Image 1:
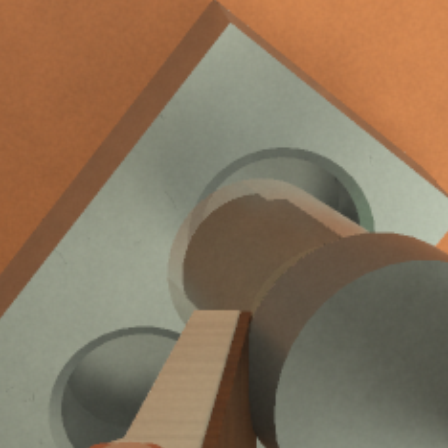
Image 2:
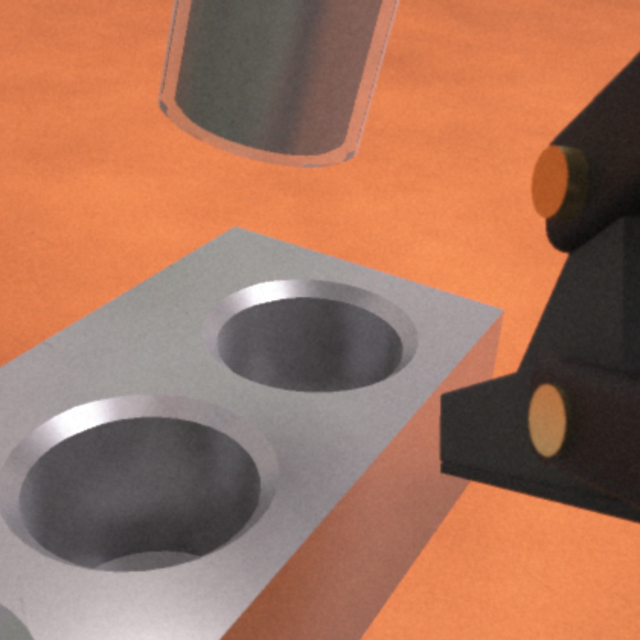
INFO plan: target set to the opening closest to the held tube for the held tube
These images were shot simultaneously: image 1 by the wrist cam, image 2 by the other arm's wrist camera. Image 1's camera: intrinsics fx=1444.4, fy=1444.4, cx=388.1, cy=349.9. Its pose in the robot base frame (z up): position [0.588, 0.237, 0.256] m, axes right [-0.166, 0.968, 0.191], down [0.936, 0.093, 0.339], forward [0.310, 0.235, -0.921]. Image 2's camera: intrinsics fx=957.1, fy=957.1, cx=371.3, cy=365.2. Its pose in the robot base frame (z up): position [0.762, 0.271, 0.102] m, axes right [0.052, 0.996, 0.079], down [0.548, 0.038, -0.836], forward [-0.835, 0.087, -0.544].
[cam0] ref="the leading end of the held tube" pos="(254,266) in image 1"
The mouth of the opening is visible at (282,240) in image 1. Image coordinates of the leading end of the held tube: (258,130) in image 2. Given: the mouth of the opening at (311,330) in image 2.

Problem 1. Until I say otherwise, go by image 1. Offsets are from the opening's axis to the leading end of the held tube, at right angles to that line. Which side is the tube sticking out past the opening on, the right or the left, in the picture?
left
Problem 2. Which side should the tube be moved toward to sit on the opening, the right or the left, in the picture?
right
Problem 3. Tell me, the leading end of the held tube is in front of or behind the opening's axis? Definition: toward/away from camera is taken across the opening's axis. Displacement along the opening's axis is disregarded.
In front
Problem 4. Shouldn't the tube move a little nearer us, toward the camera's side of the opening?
No
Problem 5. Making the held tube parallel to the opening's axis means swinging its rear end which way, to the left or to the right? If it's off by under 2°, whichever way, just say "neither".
Left
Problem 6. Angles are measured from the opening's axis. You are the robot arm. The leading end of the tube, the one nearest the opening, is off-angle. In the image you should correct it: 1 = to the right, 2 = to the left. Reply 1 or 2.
1
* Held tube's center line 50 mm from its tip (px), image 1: (389,380)
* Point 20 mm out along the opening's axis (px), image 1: (299,276)
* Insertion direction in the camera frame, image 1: [-0.19, -0.34, 0.92]
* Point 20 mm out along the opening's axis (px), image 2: (318,198)
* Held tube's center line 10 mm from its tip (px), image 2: (275,52)
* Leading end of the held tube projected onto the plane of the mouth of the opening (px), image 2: (255,317)
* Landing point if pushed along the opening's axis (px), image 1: (236,217)
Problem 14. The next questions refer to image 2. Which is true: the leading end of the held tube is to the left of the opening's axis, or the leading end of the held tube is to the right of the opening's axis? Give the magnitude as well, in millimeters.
Left, 8 mm
